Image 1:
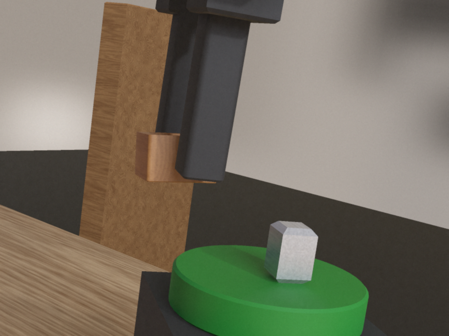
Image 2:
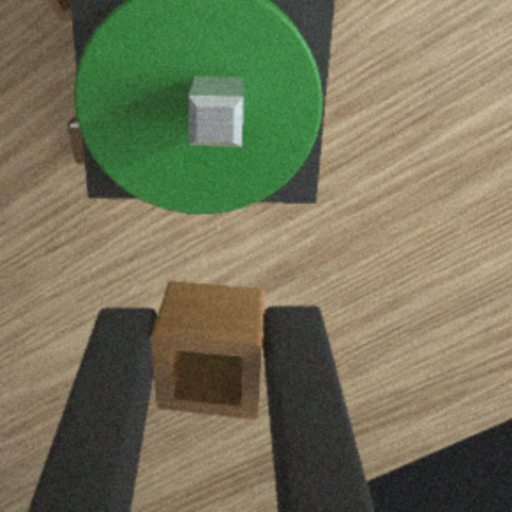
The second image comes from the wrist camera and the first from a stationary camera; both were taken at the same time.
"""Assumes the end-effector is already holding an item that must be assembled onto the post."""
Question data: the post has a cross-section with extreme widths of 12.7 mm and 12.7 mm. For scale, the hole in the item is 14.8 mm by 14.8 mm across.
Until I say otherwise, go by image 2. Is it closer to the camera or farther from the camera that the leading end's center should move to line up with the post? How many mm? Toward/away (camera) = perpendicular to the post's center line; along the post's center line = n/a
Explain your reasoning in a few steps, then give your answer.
Image 2: leading end at (215, 319), post at (215, 124)
Image 1: leading end at (174, 178), post at (294, 224)
Let g be the gap along the axis, d the offset away from image 2's camera, and s the offset to the right in image 2
s ≈ 4.2 mm
In image 2 it looks 45.1 mm out along the axis: 0.39 g + 0.92 d - 0.05 s = 45.1
In image 1 it looks 8.3 mm out along the axis: 0.98 g - 0.07 d - 0.2 s = 8.3
Solving: g = 12.5 mm, d = 44.0 mm
Answer: 44.0 mm closer

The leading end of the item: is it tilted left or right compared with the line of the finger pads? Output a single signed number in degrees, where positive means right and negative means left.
7

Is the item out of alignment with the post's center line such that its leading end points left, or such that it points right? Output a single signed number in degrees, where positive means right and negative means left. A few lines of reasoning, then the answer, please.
Leading end at (215, 319)
10 mm back along its center line: (209, 359)
If it were straight, that would be at (213, 358)
The difference has a component of 4.1 px left
At about 4.68 px/mm, that's 4.1 / 4.68 = 0.9 mm
Its tail end leans asin(0.9 / 10) = 5° that way, so its leading end points right
Answer: 5

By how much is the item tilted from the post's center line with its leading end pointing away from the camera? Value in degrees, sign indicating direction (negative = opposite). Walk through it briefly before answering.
Leading end at (215, 319)
10 mm back along its center line: (209, 359)
If it were straight, that would be at (213, 358)
The difference has a component of 2.4 px farther from the camera
At about 3.58 px/mm, that's 2.4 / 3.58 = 0.7 mm
Its tail end leans asin(0.7 / 10) = 4° that way, so its leading end points closer to the camera
Answer: -4

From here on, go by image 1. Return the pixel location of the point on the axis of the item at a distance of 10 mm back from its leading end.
(175, 147)

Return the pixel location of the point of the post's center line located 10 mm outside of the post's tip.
(299, 196)

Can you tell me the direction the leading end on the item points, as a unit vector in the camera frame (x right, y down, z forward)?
[-0.05, 1.00, 0.08]

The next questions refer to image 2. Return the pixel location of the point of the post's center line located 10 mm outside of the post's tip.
(212, 143)

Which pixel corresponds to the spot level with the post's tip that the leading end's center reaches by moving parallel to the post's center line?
(218, 280)

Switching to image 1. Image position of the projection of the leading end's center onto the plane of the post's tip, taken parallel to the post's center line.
(169, 217)
